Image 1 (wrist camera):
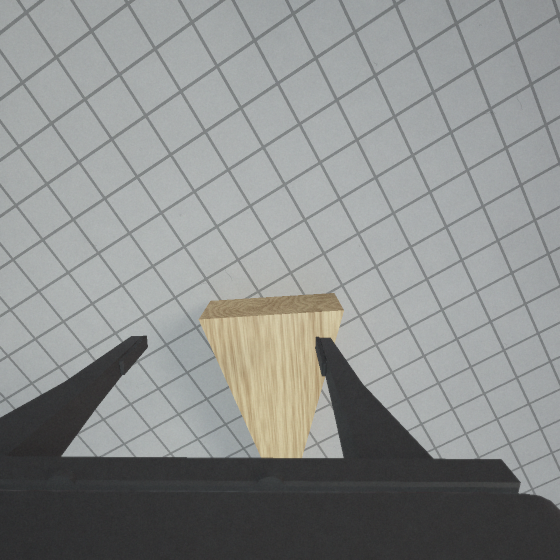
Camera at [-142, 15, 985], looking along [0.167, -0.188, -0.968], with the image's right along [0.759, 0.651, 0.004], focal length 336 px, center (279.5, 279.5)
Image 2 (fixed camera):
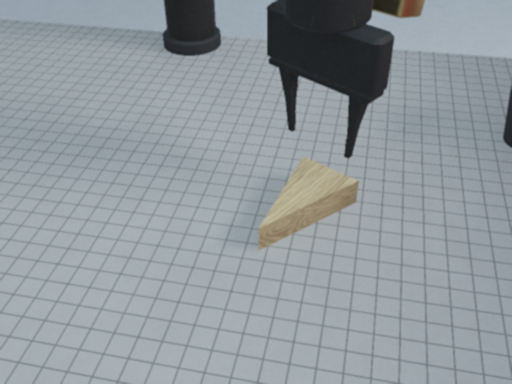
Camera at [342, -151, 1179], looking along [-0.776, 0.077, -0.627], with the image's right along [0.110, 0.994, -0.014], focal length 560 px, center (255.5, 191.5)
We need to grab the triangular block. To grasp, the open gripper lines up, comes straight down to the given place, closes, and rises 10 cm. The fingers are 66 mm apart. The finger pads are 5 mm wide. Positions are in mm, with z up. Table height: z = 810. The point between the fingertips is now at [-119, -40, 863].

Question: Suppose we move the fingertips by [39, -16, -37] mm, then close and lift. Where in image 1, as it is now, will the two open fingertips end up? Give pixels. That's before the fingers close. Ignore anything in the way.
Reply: [217, 377] and [342, 378]

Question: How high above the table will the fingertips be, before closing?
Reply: 16 mm

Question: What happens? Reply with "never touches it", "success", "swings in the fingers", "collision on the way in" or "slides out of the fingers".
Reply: success

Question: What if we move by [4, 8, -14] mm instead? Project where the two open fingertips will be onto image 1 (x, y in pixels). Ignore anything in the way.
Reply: [178, 318] and [330, 319]

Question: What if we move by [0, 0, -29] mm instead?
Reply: [171, 315] and [309, 316]
